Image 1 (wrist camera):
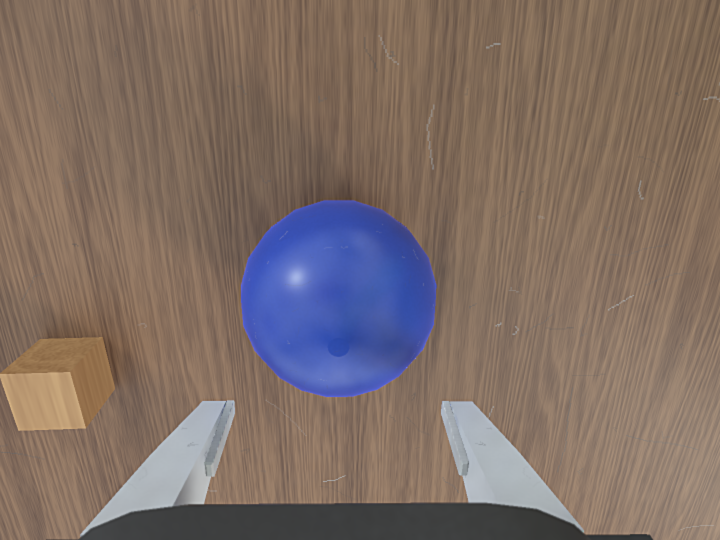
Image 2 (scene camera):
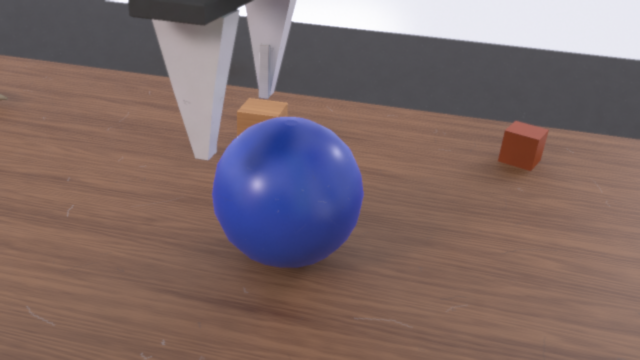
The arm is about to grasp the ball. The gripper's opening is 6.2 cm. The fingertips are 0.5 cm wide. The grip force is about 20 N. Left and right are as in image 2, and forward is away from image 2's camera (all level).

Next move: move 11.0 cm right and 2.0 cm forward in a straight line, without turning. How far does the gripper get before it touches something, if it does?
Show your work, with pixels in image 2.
Path of the gripper's tip: [240, 122] to [486, 120]
Height above the table: 6.2 cm to 6.2 cm
Nothing is in the way.
Answer: All the way
